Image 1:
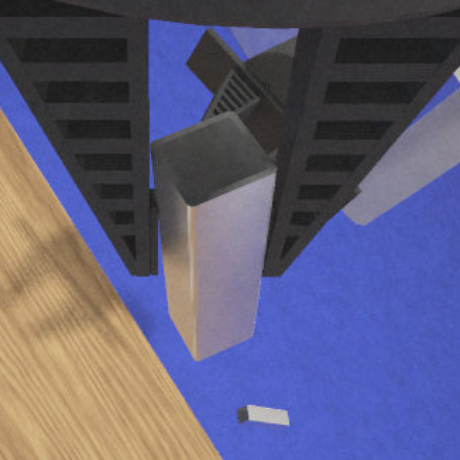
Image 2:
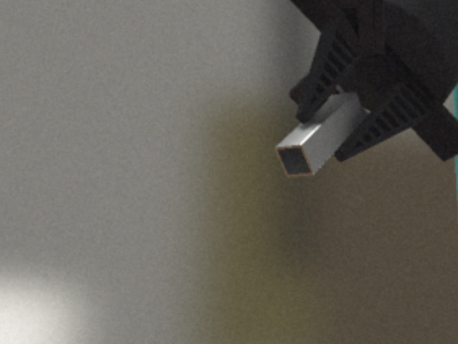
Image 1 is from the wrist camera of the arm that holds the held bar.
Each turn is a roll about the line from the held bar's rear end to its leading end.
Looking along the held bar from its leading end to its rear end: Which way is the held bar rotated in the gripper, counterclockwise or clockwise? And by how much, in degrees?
25° clockwise
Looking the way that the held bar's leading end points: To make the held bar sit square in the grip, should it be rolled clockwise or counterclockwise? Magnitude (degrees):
25° clockwise
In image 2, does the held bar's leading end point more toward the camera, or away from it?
toward
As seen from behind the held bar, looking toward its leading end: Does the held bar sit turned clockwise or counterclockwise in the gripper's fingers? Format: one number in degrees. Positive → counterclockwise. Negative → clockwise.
25
